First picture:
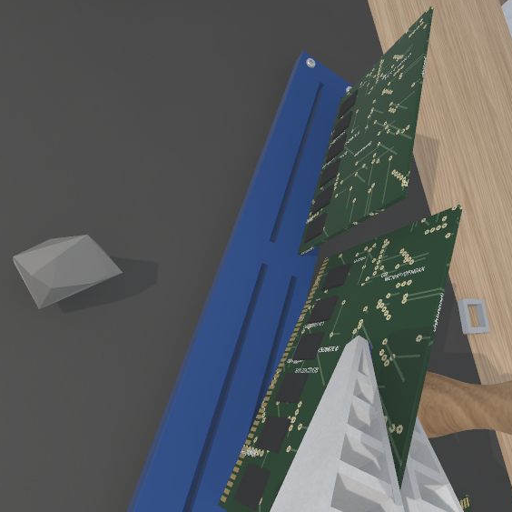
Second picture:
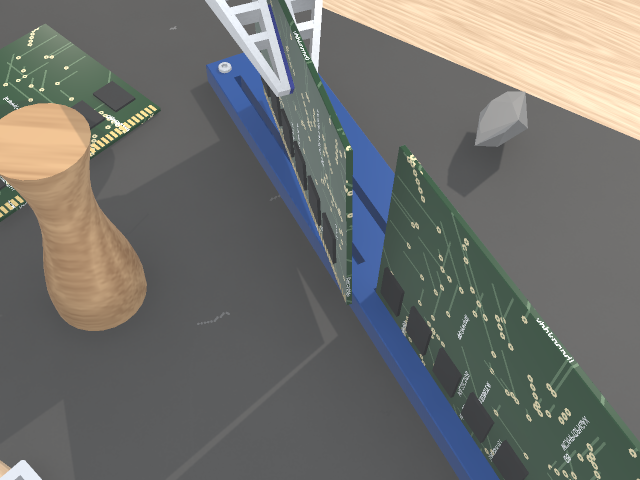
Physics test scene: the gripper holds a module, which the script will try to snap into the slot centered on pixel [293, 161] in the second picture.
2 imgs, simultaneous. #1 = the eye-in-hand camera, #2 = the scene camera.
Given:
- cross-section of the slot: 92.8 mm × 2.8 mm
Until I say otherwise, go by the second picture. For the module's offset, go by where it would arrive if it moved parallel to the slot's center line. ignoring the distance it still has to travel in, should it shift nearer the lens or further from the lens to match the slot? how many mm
further from the lens, 13.3 mm
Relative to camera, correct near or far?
Far
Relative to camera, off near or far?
Near
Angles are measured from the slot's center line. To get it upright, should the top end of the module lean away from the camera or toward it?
away
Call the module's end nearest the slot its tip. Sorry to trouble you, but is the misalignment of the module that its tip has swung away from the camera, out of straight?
Yes
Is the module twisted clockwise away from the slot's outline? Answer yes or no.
Yes
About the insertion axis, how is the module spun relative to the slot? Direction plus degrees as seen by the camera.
CW 10°
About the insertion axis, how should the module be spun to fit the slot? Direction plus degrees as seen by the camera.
CCW 10°
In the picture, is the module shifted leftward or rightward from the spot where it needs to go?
It's shifted rightward.
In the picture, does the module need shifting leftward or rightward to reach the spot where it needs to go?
It needs shifting leftward.
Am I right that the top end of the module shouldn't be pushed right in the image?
No
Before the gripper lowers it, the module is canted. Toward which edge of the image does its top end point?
Left
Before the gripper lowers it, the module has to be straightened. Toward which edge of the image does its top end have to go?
Right
